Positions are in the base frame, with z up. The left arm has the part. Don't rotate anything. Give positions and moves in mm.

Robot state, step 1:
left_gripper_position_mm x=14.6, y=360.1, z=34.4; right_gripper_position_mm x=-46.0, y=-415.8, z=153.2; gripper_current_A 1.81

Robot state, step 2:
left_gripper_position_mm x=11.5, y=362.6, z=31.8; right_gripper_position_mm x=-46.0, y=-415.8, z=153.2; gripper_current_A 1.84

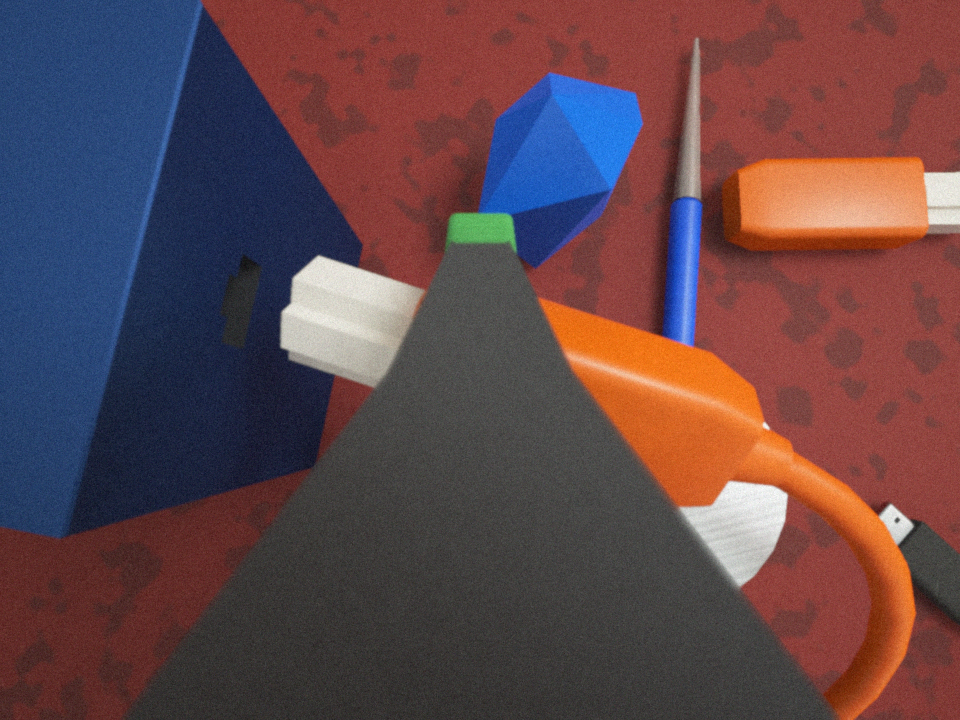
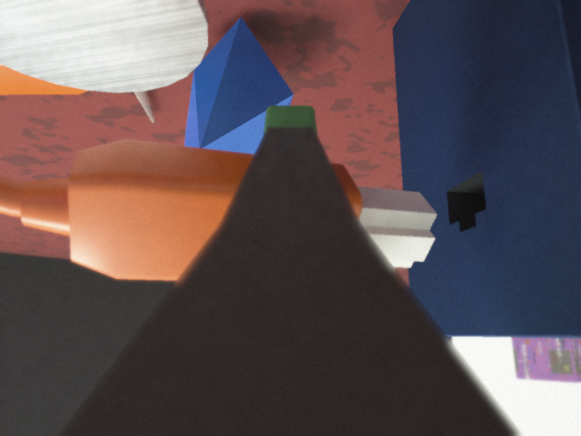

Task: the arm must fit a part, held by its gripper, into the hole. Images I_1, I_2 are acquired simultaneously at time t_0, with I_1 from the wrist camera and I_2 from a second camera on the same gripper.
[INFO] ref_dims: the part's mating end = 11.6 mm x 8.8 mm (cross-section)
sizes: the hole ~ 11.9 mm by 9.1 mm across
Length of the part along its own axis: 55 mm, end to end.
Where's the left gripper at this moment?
x=11.5, y=362.6, z=31.8
